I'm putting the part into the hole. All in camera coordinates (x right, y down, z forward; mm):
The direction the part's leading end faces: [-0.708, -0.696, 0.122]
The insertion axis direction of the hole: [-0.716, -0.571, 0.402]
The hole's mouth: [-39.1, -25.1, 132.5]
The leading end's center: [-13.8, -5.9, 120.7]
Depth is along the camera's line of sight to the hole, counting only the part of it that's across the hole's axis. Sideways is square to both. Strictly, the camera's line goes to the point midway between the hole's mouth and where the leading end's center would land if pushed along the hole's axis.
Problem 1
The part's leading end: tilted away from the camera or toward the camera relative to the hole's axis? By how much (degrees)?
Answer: Toward, 16.9°
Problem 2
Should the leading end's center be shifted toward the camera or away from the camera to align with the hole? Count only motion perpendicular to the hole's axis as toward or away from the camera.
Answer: Toward
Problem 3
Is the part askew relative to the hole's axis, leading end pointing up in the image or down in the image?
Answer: Up
